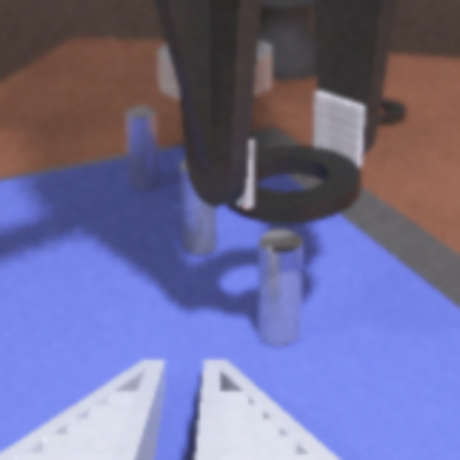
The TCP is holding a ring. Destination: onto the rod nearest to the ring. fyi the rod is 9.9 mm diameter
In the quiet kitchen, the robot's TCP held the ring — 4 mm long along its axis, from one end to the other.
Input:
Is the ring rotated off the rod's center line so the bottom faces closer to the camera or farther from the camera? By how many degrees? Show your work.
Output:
Bottom at (289, 190)
10 mm back along its center line: (288, 147)
If it were straight, that would be at (290, 146)
The difference has a component of 0.5 px closer to the camera
At about 1.81 px/mm, that's 0.5 / 1.81 = 0.3 mm
Its top leans asin(0.3 / 10) = 2° that way, so its bottom points farther from the camera
So: 2° farther
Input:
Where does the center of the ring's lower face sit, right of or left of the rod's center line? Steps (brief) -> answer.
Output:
Bottom at (289, 190), rod at (280, 238)
Gap along the axis ≈ 12.6 mm
Pushed straight on, it lands at (289, 243)
Its miss has a component of 8.7 px right
Scale that way ≈ 4.57 px/mm
Offset = 8.7 / 4.57 = 1.9 mm
So: Right
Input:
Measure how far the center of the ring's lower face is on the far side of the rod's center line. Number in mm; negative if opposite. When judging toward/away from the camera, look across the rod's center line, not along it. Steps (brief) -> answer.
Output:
Bottom at (289, 190), rod at (280, 238)
Gap along the axis ≈ 12.6 mm
Pushed straight on, it lands at (289, 243)
Its miss has a component of 4.7 px closer to the camera
Scale that way ≈ 2.17 px/mm
Offset = 4.7 / 2.17 = 2.2 mm
So: -2.2
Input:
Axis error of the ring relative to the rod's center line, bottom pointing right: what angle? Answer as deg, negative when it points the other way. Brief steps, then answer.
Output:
Bottom at (289, 190)
10 mm back along its center line: (288, 147)
If it were straight, that would be at (290, 146)
The difference has a component of 1.8 px left
At about 4.86 px/mm, that's 1.8 / 4.86 = 0.4 mm
Its top leans asin(0.4 / 10) = 2° that way, so its bottom points right
So: 2
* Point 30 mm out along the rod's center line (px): (281, 109)
